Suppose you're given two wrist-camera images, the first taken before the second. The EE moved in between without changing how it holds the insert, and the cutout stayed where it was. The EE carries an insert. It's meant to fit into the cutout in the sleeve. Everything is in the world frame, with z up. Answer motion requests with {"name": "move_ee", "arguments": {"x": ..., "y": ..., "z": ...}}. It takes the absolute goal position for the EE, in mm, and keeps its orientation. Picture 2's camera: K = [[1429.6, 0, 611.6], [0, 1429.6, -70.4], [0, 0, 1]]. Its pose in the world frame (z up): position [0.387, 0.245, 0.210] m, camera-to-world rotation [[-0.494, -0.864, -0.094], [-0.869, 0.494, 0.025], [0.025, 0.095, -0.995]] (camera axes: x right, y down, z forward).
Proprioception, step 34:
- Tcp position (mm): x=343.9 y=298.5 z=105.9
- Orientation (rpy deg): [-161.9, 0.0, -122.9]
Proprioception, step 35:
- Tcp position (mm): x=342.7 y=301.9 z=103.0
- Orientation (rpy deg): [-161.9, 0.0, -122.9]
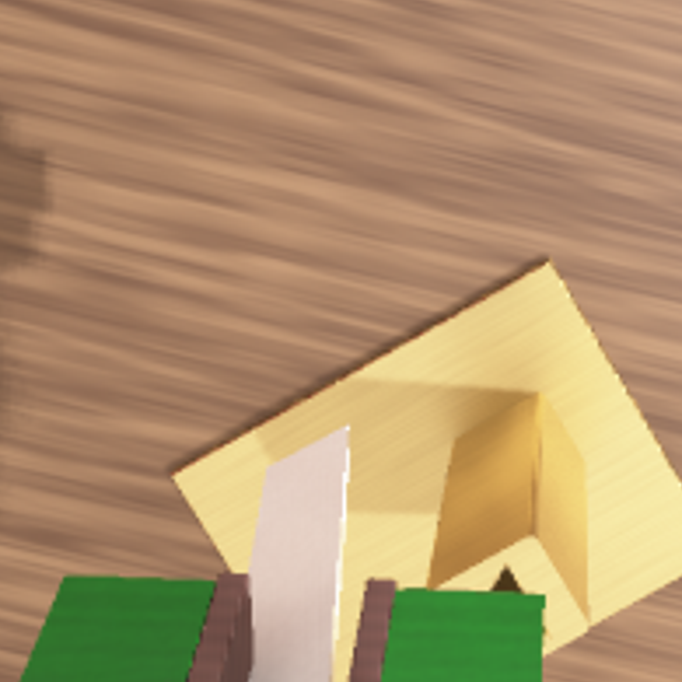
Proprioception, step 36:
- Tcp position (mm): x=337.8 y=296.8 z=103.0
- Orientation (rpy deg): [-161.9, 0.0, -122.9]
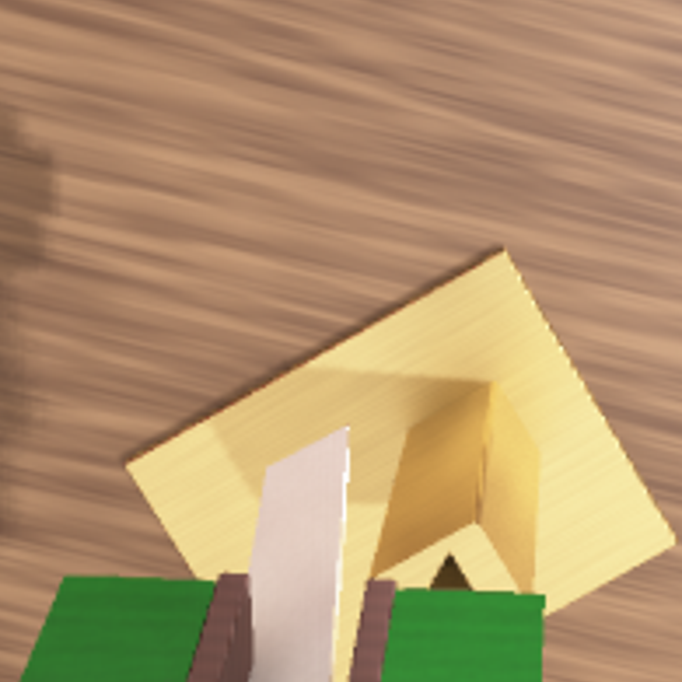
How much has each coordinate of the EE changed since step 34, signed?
x=-6.1 y=-1.7 z=-2.9

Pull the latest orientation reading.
[-161.9, 0.0, -122.9]
